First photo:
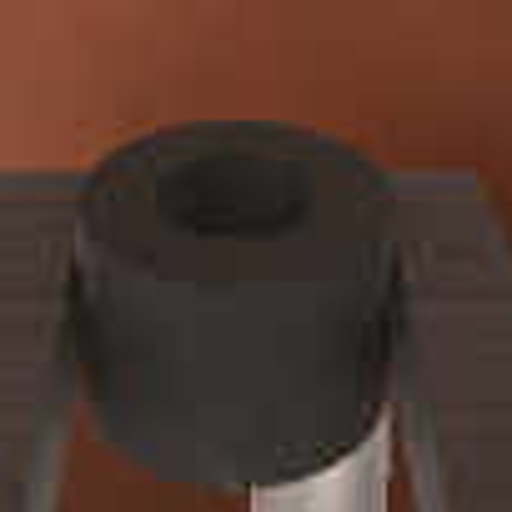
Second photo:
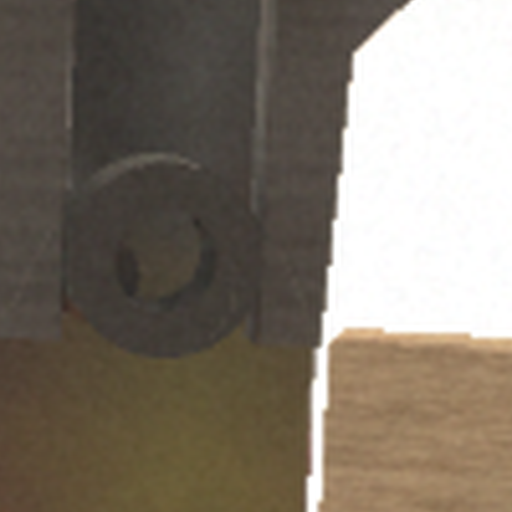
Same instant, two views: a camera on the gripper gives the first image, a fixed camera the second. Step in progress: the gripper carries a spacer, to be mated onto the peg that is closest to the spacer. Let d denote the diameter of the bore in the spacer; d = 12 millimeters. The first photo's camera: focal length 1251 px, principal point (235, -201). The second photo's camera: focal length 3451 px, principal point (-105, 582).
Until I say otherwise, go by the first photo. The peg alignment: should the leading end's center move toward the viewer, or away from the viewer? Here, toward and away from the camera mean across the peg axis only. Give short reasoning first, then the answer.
Leading end at (235, 379), peg at (321, 350)
Gap along the axis ≈ 0.1 mm
Pushed straight on, it lands at (235, 380)
Its miss has a component of 32.5 px toward the viewer
Scale that way ≈ 8.53 px/mm
Offset = 32.5 / 8.53 = 3.8 mm
Answer: away
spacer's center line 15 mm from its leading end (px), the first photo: (235, 199)
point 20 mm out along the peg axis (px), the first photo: (325, 115)
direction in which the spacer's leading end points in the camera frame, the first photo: [0.00, 0.98, 0.22]
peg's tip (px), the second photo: (94, 276)
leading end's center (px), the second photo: (151, 249)
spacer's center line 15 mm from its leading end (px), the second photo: (165, 260)
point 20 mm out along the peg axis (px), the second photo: (111, 293)
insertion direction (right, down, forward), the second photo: [-0.04, -0.18, 0.98]
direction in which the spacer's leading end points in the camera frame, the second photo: [-0.04, -0.18, 0.98]
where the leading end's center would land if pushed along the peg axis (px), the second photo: (151, 249)
